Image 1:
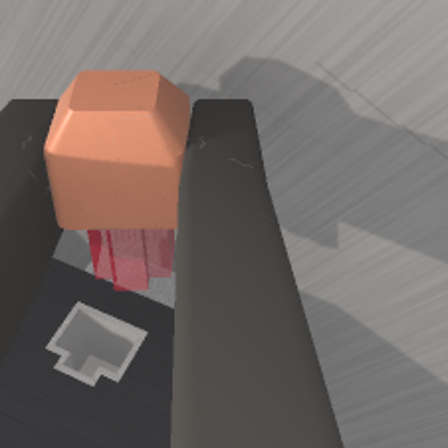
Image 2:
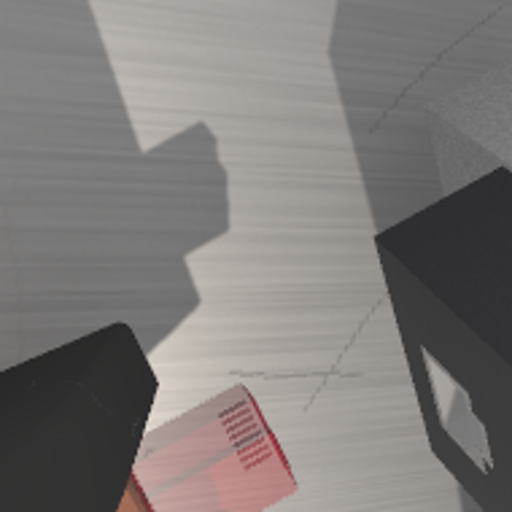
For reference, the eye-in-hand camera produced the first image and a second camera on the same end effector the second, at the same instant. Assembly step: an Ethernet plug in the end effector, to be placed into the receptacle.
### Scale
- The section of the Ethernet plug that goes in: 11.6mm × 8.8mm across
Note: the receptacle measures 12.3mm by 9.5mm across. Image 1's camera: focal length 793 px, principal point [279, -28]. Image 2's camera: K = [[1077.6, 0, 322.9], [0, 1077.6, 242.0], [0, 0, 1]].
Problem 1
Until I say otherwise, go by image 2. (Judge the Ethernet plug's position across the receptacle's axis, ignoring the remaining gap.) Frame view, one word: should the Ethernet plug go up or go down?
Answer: down

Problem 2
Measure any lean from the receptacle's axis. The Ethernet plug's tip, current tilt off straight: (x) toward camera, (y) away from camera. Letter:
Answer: x

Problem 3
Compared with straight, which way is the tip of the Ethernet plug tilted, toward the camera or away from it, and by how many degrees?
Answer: Toward the camera, 2°

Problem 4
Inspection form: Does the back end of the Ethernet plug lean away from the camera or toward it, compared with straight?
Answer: The back end leans 2° away from the camera.
